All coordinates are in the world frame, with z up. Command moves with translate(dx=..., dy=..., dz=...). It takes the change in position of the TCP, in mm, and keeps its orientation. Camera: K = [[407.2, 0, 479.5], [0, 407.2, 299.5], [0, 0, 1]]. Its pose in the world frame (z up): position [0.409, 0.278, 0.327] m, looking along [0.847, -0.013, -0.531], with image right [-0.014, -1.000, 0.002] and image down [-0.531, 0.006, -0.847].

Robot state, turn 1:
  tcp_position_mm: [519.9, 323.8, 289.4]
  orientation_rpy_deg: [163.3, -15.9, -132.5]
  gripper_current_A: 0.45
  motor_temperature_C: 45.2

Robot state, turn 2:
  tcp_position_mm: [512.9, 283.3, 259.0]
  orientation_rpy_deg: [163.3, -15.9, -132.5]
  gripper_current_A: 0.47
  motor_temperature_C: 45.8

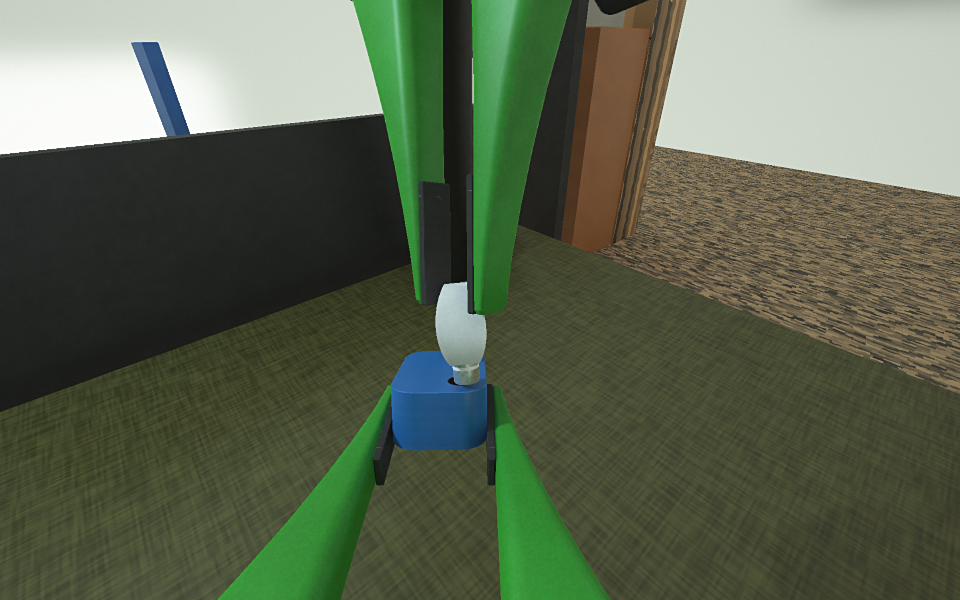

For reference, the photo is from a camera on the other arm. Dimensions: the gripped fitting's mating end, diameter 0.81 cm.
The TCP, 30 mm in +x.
translate(dx=30.0, dy=0.0, dz=0.0)

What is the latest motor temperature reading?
45.8 C

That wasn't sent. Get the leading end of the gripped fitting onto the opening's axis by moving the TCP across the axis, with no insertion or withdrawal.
translate(dx=4.5, dy=2.1, dz=-1.9)

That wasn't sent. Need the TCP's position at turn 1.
[519.9, 323.8, 289.4]
